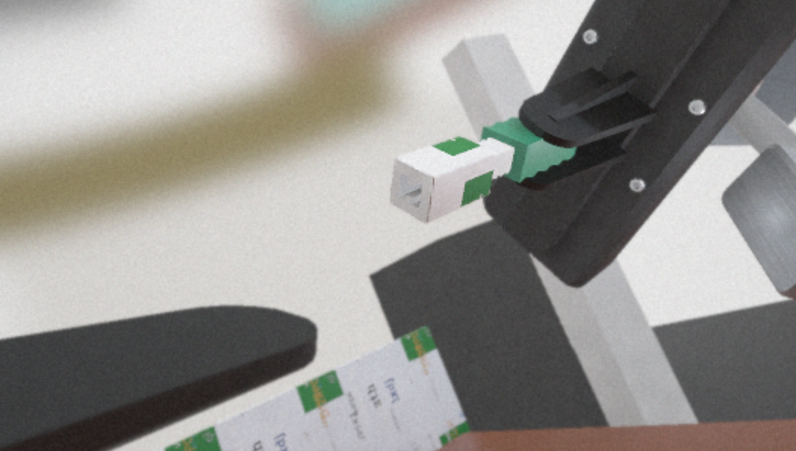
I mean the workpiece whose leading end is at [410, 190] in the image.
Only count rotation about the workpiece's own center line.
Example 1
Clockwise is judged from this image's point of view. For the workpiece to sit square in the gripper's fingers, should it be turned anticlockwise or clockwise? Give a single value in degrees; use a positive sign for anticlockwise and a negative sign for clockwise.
-17
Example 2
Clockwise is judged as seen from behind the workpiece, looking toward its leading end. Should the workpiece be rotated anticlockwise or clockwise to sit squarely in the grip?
Anticlockwise
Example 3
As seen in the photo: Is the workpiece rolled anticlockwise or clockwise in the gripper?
Anticlockwise
